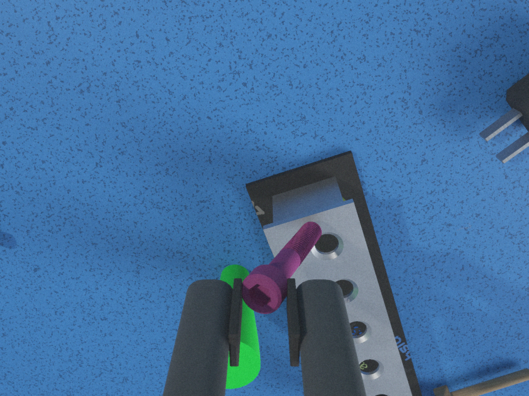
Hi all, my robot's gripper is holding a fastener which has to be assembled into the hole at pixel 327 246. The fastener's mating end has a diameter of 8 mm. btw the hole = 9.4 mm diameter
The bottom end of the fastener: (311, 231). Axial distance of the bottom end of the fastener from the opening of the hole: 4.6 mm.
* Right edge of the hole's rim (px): (339, 244)
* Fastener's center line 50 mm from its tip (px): (261, 293)
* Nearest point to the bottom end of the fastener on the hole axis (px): (328, 252)
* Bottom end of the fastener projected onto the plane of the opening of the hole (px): (310, 225)
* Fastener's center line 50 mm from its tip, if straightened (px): (327, 320)
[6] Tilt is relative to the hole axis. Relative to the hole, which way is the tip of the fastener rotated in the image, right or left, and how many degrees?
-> Right, 19 degrees
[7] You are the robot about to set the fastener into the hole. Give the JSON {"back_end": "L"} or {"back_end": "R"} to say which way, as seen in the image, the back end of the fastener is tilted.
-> {"back_end": "L"}
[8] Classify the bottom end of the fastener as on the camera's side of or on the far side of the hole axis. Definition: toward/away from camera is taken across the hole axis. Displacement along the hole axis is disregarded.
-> Camera's side
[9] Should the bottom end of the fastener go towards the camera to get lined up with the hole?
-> No
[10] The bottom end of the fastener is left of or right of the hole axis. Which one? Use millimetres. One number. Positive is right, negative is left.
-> -4.5
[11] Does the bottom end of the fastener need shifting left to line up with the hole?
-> No
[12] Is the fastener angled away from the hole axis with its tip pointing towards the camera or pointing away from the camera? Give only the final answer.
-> Away
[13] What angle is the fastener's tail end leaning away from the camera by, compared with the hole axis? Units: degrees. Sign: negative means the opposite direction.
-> -13
